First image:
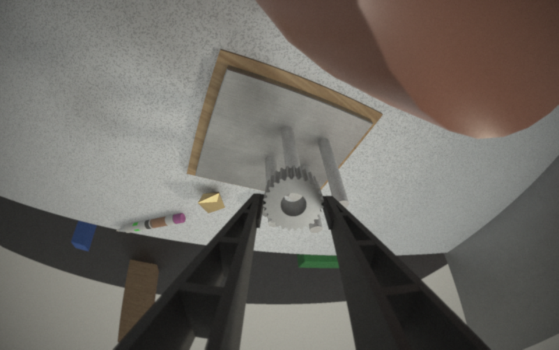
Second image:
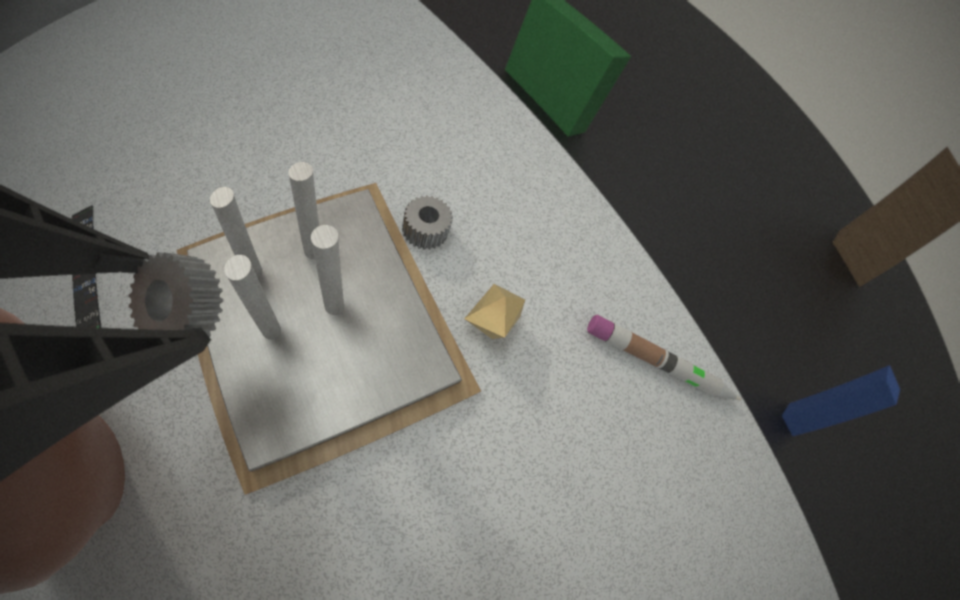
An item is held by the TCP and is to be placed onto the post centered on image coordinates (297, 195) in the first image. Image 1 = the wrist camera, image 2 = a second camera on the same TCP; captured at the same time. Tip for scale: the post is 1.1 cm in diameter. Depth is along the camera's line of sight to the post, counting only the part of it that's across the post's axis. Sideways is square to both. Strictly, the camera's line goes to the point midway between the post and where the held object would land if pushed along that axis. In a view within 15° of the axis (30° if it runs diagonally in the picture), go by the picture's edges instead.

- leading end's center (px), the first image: (292, 191)
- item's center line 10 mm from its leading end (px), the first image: (293, 198)
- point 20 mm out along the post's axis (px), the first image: (300, 221)
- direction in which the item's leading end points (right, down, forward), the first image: [0.02, -0.34, 0.94]
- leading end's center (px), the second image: (190, 300)
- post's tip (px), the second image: (237, 267)
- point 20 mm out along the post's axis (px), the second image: (223, 239)
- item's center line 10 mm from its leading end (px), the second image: (172, 300)
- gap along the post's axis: 13 mm
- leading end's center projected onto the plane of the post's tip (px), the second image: (202, 315)
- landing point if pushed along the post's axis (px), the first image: (290, 173)
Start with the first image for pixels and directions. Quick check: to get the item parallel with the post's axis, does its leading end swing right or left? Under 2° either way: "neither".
neither
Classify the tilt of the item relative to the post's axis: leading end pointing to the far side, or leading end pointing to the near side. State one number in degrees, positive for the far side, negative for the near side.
+29
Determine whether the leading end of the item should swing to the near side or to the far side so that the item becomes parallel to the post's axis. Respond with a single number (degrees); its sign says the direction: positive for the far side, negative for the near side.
-29
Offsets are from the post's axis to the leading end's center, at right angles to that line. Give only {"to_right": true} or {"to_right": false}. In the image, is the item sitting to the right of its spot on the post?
{"to_right": false}
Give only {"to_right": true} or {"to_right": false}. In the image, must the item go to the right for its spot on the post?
{"to_right": true}
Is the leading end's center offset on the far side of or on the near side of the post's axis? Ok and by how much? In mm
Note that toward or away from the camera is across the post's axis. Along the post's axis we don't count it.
near side, 23 mm
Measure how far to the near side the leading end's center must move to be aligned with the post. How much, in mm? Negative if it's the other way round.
-23
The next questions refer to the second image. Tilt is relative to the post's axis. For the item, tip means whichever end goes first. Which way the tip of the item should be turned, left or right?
It should be turned to the left.
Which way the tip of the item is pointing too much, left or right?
It points too much to the right.
